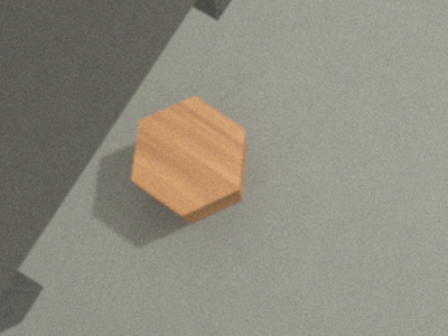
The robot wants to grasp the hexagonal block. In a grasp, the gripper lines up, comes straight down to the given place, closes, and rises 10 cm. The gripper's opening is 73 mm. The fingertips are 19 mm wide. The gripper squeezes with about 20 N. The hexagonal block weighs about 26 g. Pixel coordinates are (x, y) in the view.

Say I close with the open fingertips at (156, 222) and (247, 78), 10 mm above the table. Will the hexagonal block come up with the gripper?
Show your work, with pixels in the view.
Way in: clear.
The fingers overlap it by 19 mm from their tips.
Width at the pads: 41 mm
Once gripped, the pads press on it head-on.
Weight: about 26 g
Center of mass: (193, 162), 1 mm horizontally from the middle of where it's gripped
The pads can hold that.
Answer: Yes
